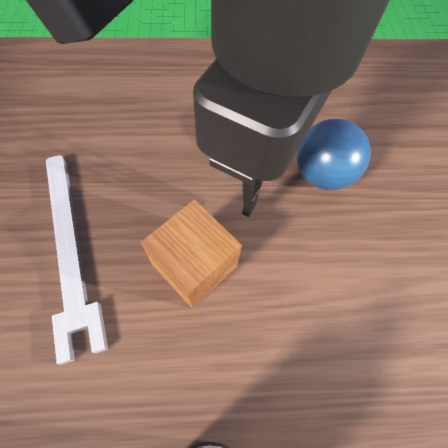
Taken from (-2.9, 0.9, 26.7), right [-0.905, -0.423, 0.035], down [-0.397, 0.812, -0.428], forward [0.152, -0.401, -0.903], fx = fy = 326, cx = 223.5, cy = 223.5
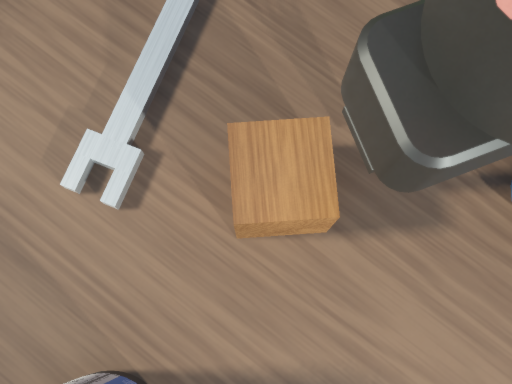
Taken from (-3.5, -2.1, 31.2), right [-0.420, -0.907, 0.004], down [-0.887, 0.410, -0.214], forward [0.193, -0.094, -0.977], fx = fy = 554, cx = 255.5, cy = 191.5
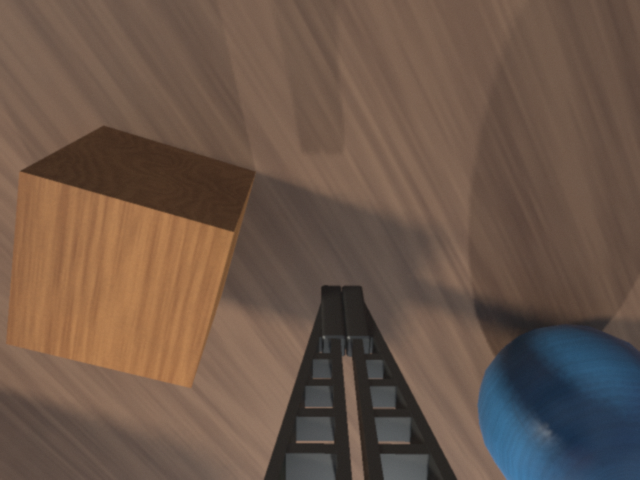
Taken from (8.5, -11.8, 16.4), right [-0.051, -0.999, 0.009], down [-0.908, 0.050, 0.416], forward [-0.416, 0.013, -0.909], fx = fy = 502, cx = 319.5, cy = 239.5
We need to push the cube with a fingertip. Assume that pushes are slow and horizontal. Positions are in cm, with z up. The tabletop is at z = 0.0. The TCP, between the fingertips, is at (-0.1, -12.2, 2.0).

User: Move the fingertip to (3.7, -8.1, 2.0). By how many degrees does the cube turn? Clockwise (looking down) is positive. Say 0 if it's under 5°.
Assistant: -33

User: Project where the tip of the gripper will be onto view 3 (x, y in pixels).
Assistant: (199, 192)

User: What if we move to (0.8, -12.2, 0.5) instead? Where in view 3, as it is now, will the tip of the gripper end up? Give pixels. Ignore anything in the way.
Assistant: (338, 250)
